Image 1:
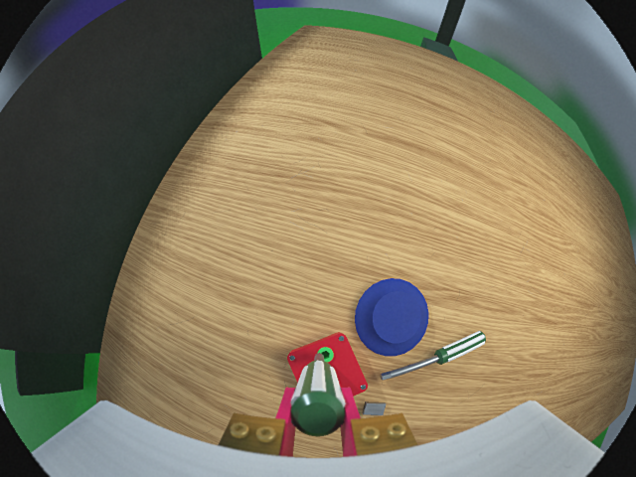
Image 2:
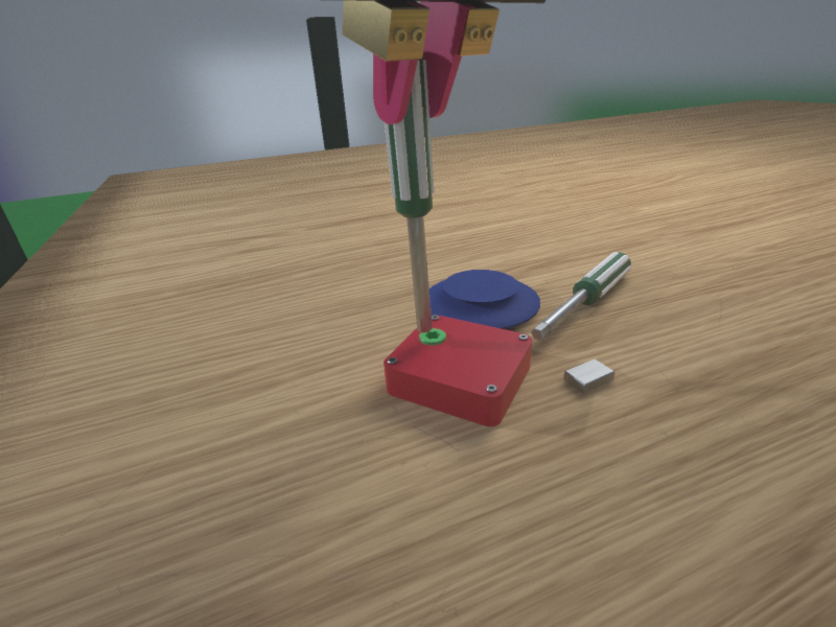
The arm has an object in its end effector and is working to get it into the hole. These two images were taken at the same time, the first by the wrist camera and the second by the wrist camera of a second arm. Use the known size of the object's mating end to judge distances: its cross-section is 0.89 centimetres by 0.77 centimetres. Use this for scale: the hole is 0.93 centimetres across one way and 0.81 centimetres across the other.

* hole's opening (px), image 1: (325,355)
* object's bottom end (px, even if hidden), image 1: (319,356)
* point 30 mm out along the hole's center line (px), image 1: (326,361)
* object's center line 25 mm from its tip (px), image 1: (319,361)
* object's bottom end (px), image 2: (424,330)
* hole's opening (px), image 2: (432,335)
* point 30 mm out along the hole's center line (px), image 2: (430,289)
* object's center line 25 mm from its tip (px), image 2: (421,291)
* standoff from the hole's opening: 6 mm
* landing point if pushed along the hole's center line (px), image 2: (425,339)
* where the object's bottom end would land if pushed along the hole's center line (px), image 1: (319,355)
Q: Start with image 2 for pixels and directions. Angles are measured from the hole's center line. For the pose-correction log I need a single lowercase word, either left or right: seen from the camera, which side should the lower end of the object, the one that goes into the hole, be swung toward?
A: left
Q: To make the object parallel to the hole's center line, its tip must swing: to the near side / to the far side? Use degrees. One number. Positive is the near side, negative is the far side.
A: 0
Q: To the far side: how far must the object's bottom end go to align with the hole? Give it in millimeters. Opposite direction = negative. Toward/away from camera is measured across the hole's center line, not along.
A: 4
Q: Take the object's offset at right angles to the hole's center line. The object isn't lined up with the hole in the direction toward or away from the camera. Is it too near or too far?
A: Too near
